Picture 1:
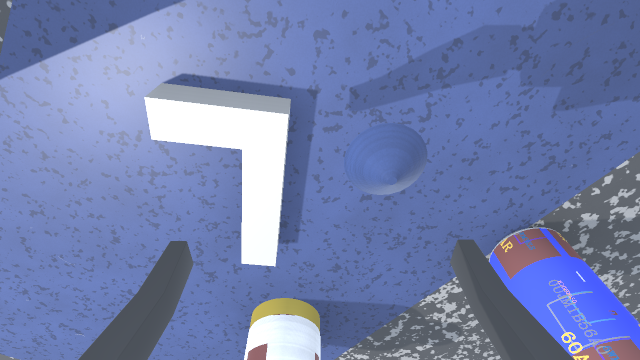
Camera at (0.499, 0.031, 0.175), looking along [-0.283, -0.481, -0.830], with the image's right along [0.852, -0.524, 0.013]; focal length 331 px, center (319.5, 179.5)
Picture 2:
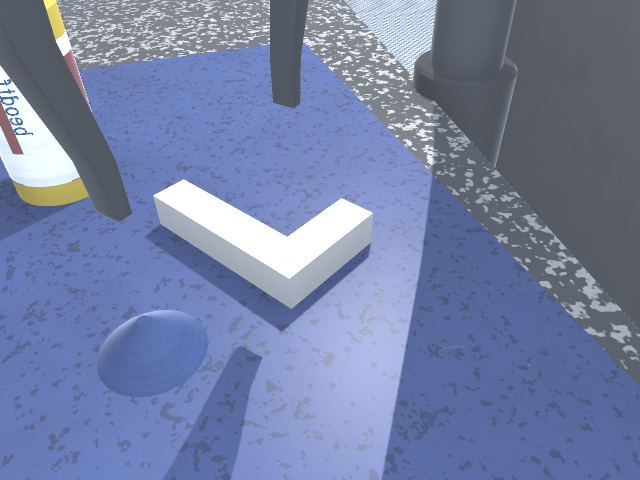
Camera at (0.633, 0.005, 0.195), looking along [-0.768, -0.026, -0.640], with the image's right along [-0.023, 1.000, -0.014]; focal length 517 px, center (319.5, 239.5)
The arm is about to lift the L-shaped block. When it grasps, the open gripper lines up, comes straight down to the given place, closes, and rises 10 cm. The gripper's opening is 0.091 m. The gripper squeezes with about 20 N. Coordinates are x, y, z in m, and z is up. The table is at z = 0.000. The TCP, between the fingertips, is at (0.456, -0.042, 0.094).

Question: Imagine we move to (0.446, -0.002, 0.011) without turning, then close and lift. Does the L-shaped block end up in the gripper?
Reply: No.

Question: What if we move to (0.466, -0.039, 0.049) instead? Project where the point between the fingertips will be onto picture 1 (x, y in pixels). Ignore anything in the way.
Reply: (336, 166)

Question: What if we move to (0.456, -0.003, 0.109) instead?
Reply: (244, 203)

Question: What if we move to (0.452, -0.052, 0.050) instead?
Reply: (324, 200)

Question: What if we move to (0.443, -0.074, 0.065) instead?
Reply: (332, 259)

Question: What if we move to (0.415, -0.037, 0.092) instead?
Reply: (222, 282)

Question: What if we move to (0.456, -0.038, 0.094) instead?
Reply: (316, 244)

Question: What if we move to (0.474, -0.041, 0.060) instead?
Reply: (357, 174)

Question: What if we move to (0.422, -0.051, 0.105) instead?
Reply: (255, 326)
